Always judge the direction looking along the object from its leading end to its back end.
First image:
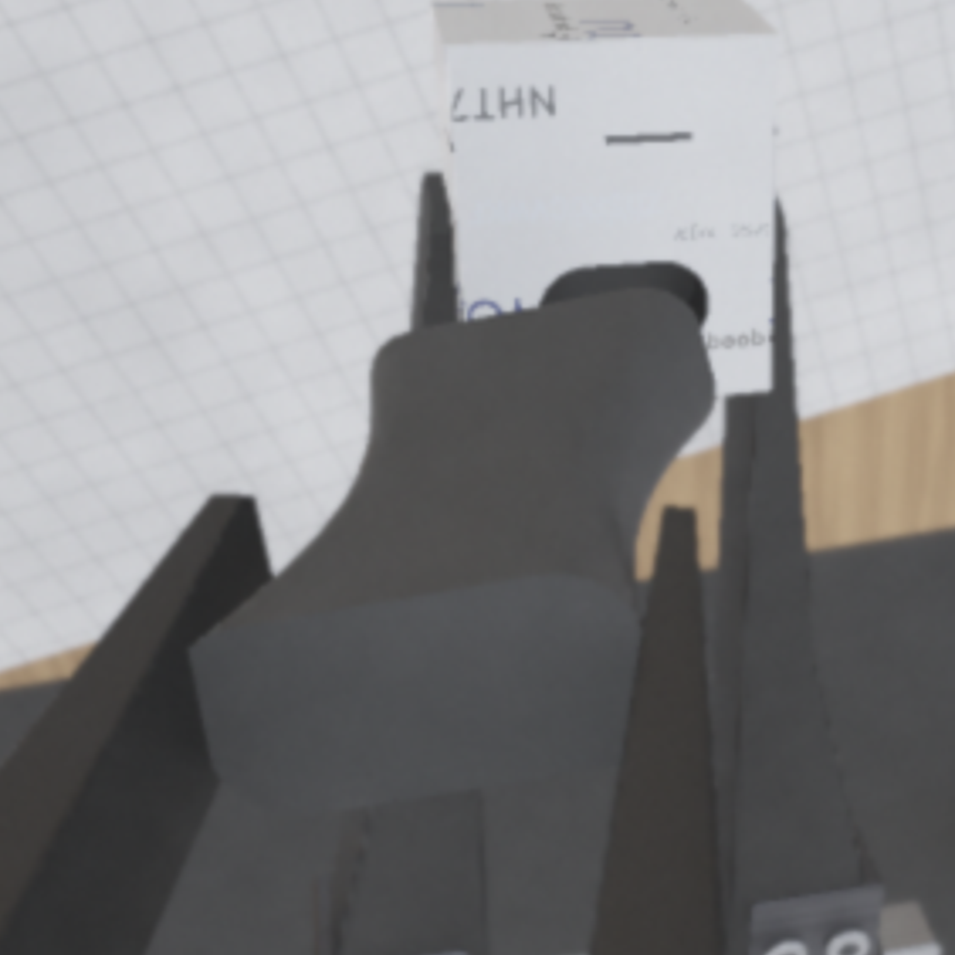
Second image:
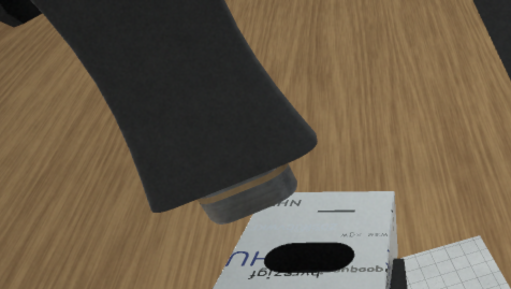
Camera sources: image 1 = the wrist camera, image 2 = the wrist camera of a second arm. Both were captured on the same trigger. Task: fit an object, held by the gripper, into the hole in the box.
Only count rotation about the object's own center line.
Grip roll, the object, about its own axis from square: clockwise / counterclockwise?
clockwise
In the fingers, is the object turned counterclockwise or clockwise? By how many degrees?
13 degrees clockwise
